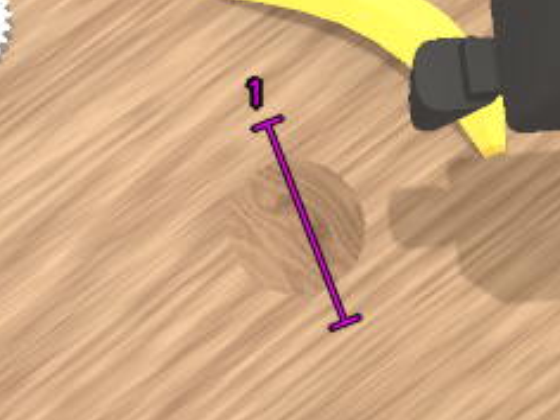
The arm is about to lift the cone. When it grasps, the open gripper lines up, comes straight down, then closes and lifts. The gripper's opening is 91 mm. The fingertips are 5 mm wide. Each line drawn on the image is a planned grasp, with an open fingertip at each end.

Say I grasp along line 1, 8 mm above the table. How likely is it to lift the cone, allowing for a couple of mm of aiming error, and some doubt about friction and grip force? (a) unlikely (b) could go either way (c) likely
a
